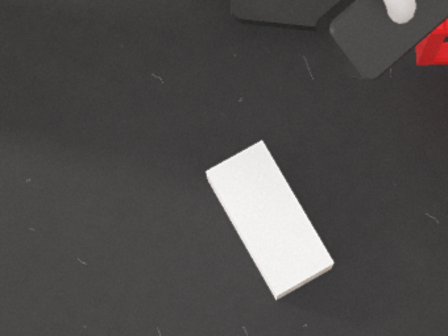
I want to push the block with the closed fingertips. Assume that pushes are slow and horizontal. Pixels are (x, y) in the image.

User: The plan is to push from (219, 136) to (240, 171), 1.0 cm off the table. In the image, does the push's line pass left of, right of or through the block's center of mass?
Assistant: Through it

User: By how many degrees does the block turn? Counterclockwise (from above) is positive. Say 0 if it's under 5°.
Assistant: 0
